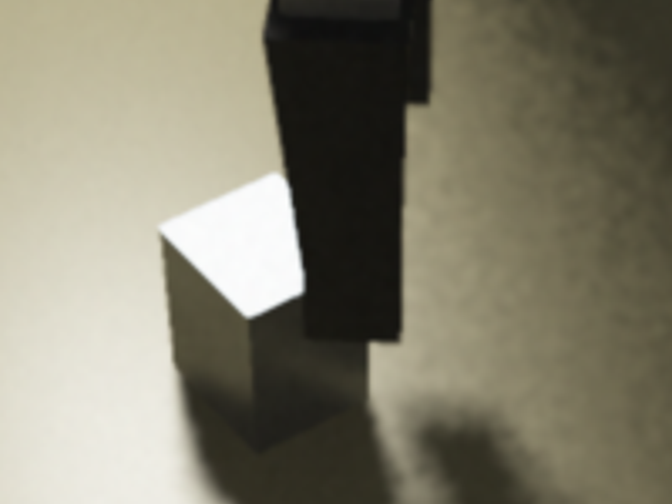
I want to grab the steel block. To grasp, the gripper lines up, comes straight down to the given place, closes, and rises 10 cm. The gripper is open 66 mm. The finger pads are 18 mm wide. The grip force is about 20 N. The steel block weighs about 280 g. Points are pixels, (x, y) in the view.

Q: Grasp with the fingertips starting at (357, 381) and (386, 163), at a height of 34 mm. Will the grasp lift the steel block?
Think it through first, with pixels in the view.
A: Way in: clear.
The fingers overlap it by 5 mm from their tips.
They meet a corner or a slope.
That's too steep for friction to hold.
Answer: No.
